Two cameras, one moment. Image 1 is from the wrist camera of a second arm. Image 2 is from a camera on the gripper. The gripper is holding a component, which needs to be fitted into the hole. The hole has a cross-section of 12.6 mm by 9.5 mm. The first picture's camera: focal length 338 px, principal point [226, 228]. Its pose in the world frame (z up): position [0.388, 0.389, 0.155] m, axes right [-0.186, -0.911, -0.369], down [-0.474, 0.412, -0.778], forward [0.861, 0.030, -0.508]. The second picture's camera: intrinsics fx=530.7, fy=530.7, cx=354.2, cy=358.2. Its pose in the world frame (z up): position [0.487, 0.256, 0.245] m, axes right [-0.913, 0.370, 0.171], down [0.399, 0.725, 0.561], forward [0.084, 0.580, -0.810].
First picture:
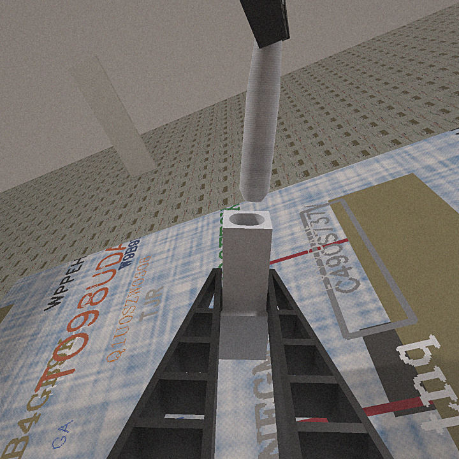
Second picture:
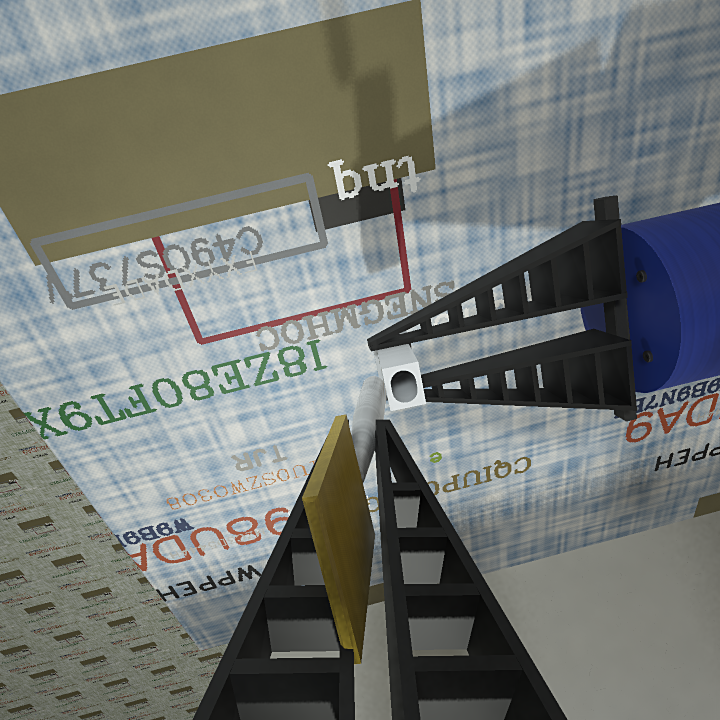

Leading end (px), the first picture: [253, 200]
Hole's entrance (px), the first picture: [246, 219]
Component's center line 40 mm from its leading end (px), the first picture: [264, 84]
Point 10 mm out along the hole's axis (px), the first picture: [247, 192]
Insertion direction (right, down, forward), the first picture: [-0.01, 0.88, 0.48]
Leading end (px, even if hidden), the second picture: [375, 388]
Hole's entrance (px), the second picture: [404, 386]
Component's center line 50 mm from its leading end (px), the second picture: [364, 436]
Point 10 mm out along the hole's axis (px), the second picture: [407, 395]
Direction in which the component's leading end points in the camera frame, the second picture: [0.10, -0.21, 0.97]
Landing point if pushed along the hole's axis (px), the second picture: [374, 385]
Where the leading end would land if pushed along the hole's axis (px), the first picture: [252, 206]
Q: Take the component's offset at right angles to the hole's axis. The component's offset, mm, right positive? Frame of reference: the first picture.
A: 2 mm
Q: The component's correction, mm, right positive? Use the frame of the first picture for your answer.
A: -2 mm
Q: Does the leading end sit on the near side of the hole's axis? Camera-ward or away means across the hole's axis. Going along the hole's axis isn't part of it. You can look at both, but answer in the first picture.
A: No
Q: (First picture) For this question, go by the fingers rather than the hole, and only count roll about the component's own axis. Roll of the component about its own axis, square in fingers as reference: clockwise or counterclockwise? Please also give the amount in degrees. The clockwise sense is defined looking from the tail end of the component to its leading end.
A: Counterclockwise, 13.1°
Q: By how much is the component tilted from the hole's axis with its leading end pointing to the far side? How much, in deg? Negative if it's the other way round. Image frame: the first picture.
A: -6.2
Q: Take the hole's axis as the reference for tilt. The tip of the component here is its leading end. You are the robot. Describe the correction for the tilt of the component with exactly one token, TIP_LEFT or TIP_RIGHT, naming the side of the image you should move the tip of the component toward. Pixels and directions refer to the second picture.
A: TIP_LEFT
